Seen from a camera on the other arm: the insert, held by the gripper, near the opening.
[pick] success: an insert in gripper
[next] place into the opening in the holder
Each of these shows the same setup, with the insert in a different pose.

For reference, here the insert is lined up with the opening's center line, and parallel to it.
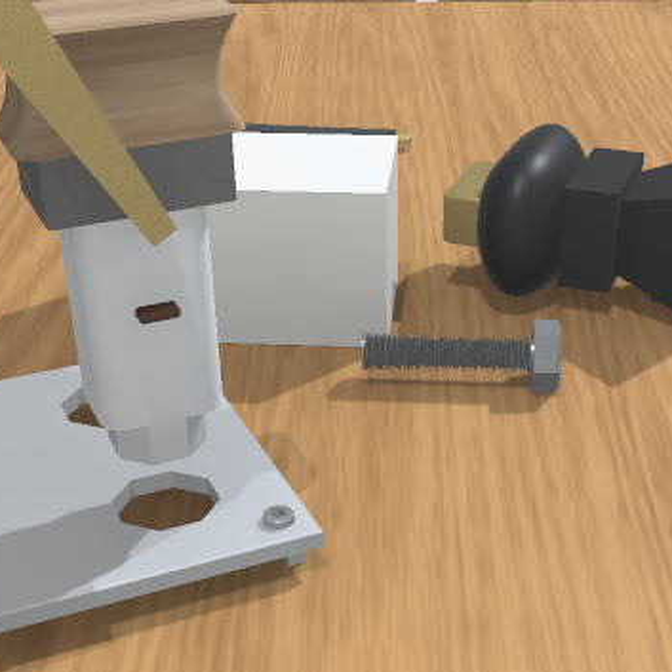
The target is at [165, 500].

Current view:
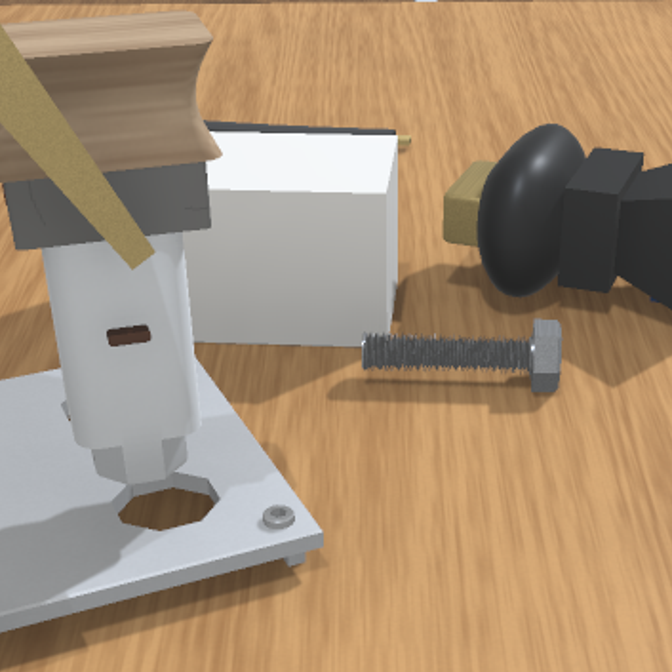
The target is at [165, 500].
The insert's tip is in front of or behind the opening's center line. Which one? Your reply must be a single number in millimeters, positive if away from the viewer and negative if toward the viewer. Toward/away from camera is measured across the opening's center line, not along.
-1
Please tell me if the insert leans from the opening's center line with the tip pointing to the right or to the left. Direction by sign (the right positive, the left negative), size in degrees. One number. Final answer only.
0
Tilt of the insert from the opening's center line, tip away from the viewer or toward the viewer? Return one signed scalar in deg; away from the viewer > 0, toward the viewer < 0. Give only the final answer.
0

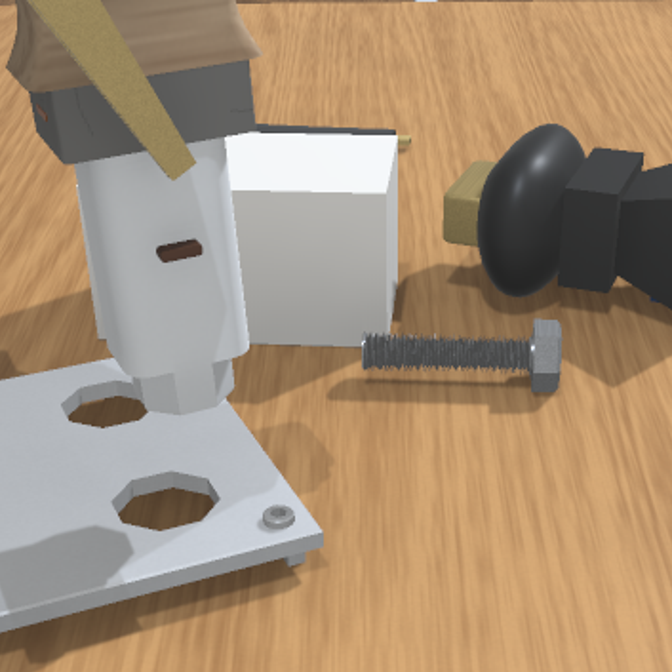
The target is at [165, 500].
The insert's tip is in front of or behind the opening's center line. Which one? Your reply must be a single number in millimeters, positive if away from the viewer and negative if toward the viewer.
-1
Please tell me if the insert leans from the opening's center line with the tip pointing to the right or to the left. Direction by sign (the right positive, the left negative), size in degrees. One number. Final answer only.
2
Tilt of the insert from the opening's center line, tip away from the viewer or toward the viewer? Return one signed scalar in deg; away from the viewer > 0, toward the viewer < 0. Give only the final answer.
-2

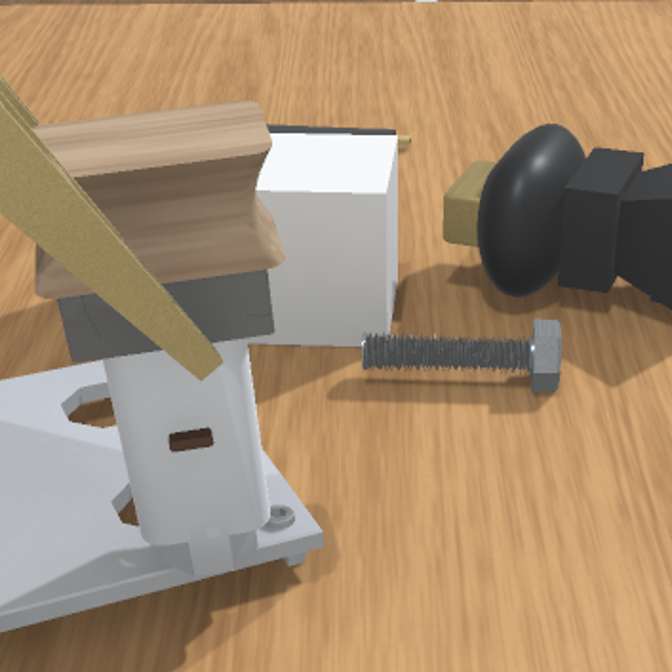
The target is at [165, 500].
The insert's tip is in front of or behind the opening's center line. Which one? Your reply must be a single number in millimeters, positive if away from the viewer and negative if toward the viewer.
-16
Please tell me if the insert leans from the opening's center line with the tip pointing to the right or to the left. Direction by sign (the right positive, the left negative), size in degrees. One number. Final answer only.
3
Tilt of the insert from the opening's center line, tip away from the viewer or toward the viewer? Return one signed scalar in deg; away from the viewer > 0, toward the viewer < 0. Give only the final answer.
3

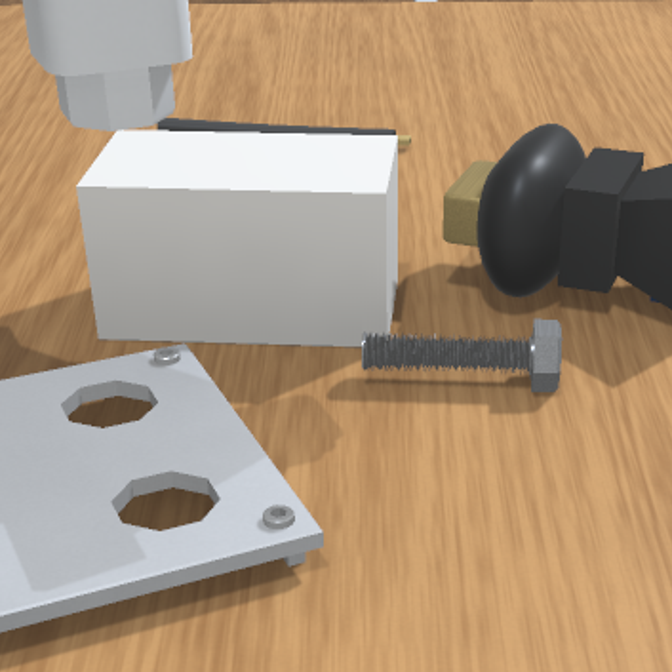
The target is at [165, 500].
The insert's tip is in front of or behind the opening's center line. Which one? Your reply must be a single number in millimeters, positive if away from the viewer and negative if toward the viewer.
0
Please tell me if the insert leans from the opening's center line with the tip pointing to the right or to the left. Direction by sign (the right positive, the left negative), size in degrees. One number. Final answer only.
0
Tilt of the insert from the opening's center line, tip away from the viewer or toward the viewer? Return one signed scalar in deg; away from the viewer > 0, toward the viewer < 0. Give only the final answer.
0

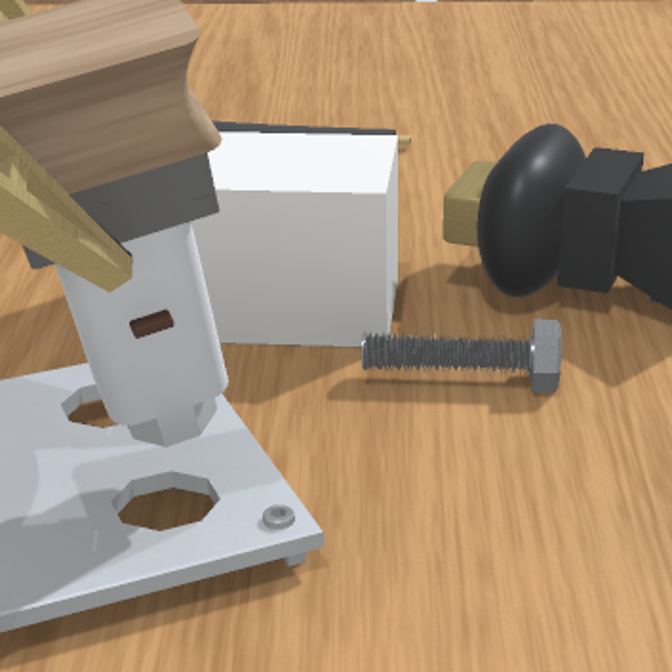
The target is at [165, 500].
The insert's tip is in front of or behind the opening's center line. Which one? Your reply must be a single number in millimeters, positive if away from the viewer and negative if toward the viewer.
6
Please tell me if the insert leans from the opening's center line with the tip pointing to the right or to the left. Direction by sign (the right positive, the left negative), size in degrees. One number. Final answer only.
7
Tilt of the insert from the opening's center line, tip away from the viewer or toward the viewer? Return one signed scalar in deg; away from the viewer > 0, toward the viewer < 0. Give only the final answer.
13

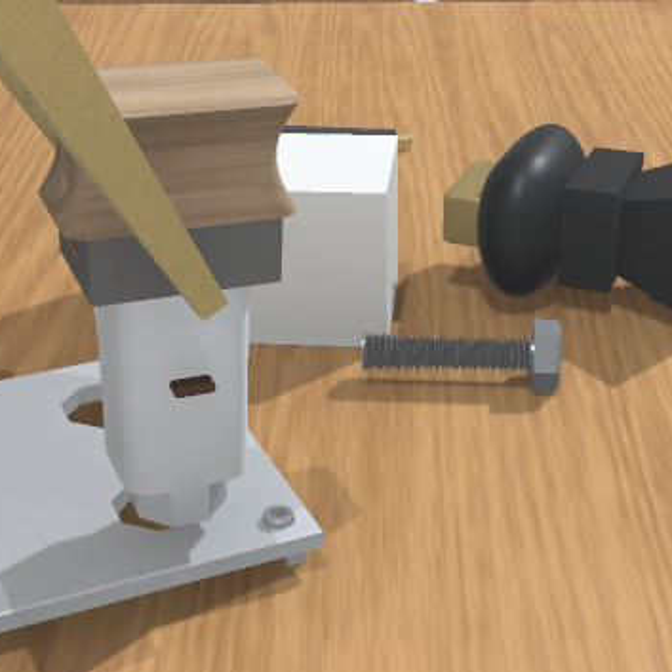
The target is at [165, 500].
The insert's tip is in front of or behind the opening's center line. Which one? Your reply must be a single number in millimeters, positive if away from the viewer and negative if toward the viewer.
-7
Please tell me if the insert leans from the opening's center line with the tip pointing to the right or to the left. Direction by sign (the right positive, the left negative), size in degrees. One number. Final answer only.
-4
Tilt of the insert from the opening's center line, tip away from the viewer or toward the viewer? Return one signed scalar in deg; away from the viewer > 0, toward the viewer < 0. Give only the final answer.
4

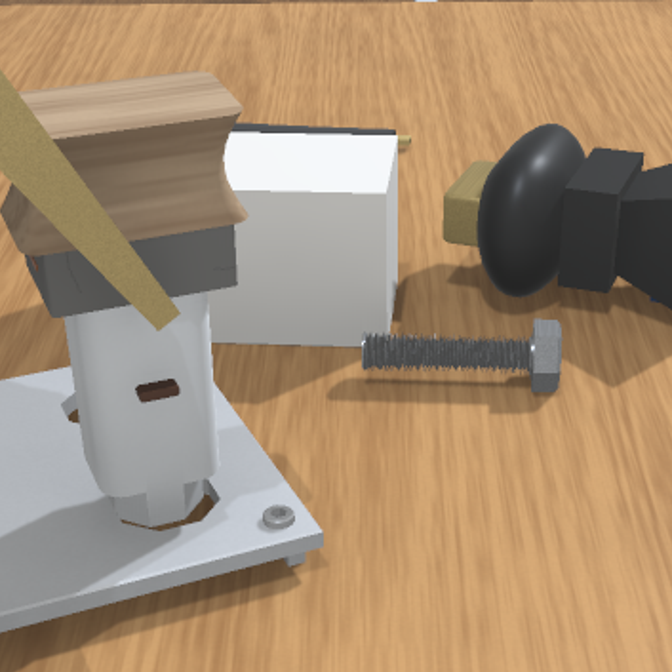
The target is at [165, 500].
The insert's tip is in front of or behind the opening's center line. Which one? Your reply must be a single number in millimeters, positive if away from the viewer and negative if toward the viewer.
0
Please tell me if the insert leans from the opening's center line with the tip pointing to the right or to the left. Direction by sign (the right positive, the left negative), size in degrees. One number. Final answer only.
-1
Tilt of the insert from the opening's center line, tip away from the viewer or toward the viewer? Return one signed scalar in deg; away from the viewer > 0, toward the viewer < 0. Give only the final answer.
4
